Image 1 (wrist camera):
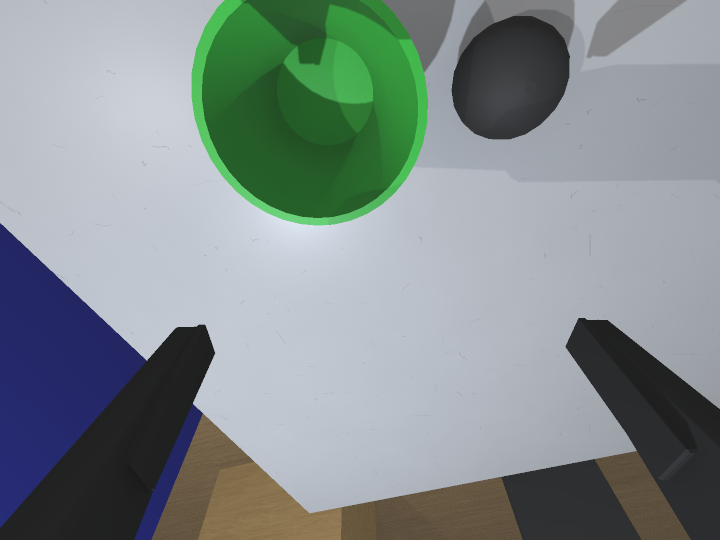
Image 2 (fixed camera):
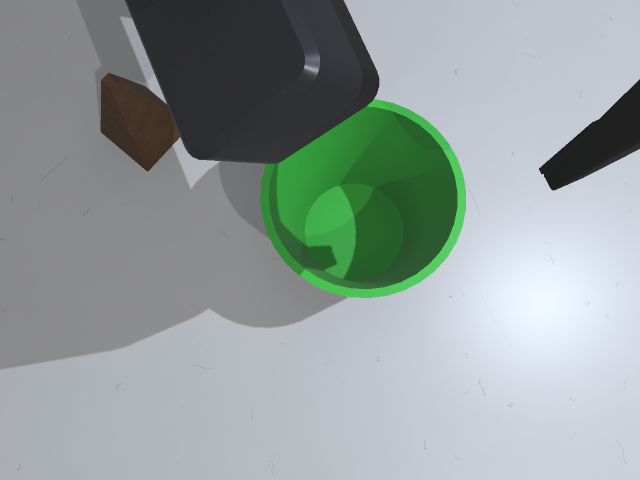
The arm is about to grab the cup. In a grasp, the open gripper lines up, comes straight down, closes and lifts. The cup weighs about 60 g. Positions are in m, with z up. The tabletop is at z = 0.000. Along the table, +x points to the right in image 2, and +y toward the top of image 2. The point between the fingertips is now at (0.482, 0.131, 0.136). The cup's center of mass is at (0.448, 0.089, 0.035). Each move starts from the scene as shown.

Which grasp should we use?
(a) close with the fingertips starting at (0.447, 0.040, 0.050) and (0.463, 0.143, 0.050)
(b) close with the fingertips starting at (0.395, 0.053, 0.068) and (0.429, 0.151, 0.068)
(a)

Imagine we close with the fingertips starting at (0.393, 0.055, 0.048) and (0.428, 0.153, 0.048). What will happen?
It slips out as the fingers close.

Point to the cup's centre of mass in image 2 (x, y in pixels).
(357, 217)
